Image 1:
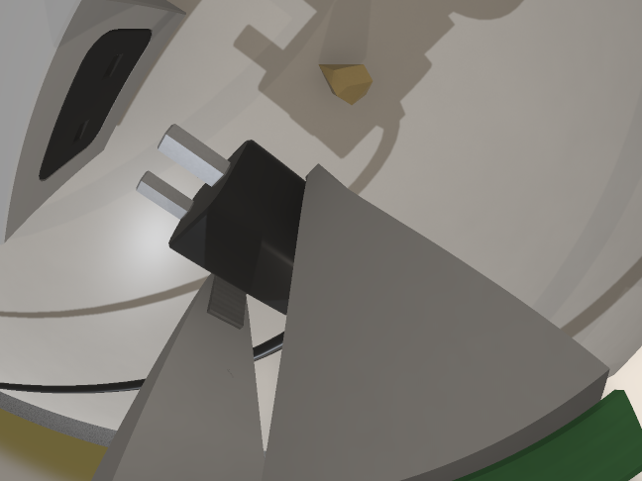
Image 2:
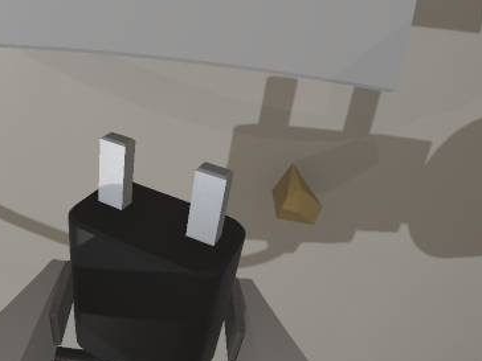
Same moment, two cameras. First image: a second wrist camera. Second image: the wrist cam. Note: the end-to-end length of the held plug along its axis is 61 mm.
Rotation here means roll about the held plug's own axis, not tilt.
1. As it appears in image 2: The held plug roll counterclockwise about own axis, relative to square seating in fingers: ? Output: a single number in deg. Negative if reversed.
-26

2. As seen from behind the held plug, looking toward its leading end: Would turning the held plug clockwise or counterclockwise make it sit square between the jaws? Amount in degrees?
Clockwise, 26 degrees

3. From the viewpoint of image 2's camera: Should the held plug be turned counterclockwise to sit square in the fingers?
Yes

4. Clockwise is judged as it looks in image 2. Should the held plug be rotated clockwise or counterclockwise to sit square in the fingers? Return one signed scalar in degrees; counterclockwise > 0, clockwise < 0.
26
